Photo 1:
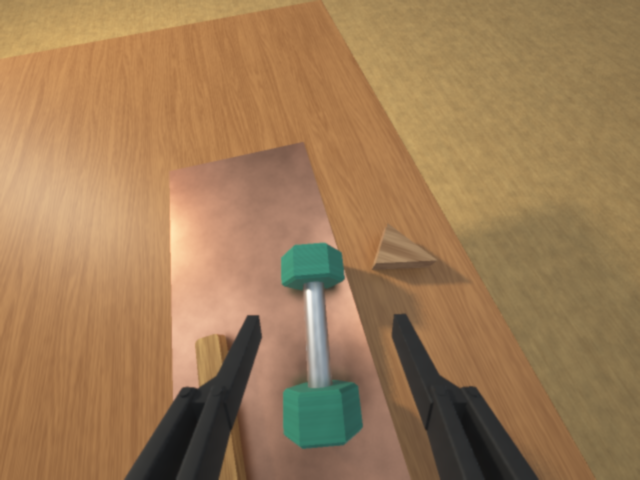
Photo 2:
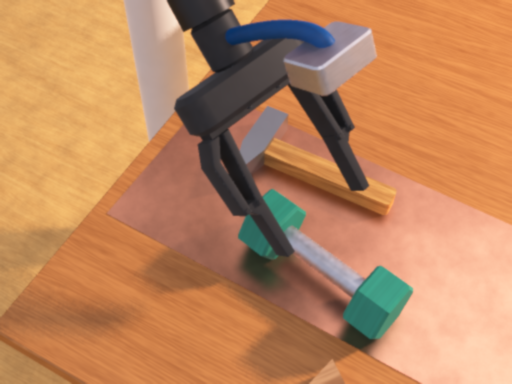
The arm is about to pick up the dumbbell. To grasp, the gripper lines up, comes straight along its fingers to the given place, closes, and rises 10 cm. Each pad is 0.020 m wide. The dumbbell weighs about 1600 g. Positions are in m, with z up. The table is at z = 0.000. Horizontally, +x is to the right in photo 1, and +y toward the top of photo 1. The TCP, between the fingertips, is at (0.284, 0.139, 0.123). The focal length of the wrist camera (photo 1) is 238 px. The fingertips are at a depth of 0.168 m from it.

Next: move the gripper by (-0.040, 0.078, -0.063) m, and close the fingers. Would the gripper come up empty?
Yes
